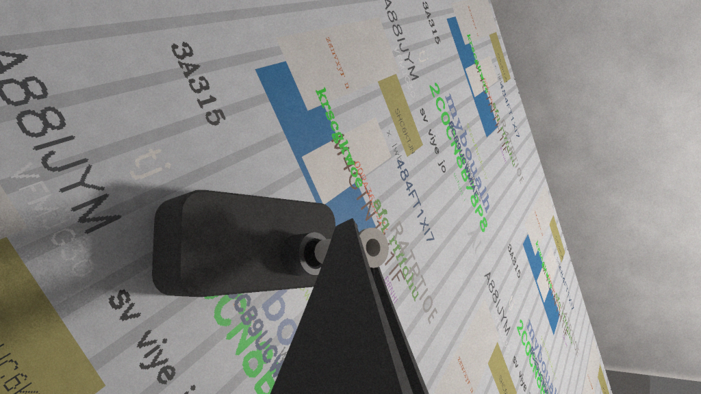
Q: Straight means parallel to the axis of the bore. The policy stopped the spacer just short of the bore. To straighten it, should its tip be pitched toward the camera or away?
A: Its tip should be pitched toward the camera.

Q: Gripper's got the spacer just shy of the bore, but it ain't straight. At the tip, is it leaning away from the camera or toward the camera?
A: Away

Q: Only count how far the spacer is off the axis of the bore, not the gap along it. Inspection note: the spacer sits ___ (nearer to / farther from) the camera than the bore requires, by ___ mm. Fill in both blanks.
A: Farther from, 4 mm
